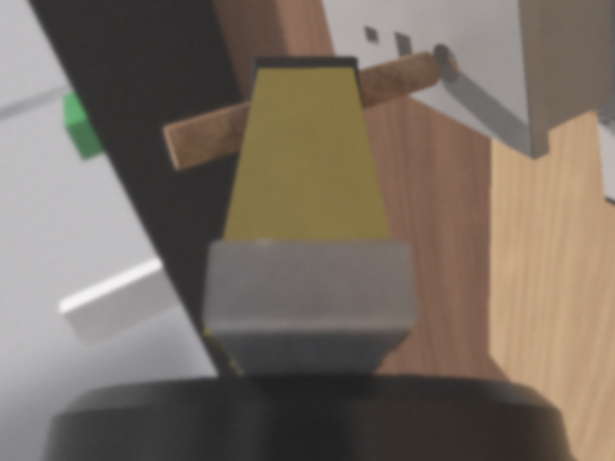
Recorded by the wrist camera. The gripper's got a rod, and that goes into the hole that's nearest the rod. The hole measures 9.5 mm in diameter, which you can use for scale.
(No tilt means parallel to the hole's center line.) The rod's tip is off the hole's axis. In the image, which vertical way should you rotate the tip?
Up
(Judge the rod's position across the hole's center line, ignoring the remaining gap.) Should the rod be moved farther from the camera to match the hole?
No
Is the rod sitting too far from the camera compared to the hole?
Yes
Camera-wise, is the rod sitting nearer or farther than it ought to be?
farther
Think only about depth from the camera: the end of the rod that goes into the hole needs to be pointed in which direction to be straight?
Toward the camera
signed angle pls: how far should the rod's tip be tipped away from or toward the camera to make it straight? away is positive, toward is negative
-6.5°
